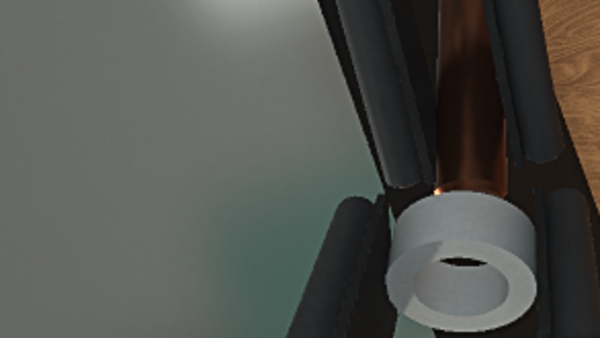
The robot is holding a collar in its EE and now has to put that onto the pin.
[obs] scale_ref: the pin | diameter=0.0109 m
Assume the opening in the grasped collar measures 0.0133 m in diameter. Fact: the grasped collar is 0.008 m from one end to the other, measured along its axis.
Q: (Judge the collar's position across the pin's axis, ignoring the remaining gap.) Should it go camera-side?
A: No.

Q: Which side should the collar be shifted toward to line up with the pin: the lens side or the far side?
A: the far side

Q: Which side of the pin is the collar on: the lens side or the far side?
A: the lens side

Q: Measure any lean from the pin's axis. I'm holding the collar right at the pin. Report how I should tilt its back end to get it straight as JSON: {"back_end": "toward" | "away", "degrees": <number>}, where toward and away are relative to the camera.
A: {"back_end": "away", "degrees": 20}

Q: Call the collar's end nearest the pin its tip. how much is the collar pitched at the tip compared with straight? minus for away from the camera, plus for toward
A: -20°

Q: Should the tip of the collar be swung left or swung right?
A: It should be swung left.

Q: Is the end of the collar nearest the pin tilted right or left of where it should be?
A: right

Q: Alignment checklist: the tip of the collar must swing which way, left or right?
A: left

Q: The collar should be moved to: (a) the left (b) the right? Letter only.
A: b

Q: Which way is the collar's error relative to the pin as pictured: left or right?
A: Left
